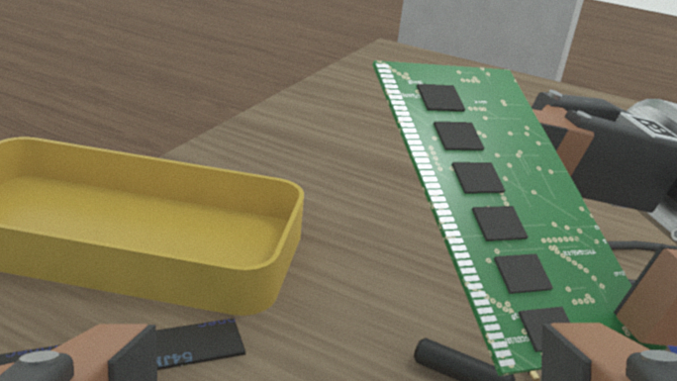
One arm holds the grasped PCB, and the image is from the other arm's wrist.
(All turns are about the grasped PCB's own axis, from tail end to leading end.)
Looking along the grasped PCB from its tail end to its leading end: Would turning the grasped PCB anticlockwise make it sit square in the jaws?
no
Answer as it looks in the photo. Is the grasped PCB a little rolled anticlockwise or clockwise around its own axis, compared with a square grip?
clockwise
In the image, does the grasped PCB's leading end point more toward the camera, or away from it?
toward
